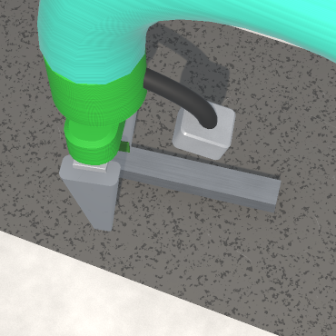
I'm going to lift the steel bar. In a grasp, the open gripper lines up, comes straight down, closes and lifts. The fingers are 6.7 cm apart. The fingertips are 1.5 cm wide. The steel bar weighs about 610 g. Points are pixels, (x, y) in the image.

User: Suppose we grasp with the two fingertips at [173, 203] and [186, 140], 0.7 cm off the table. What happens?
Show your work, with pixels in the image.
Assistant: Way in: clear.
The fingers overlap it by 0.9 cm from their tips.
Width at the pads: 2.6 cm
Once gripped, the pads press on it head-on.
Weight: about 610 g
Center of mass: [179, 174], 0.1 cm horizontally from the middle of where it's gripped
The pads can hold that.
Answer: It's held firmly, and lifts cleanly.
